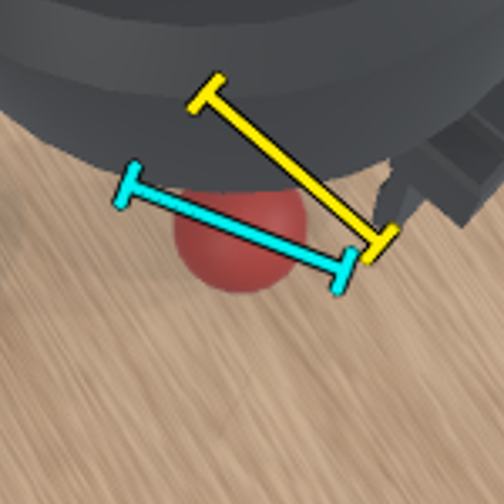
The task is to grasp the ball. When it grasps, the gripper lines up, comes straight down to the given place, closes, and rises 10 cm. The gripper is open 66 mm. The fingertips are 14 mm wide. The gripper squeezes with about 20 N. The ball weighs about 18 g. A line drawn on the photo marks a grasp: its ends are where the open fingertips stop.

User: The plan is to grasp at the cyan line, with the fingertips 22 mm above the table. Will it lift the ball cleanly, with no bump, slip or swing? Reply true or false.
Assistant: true
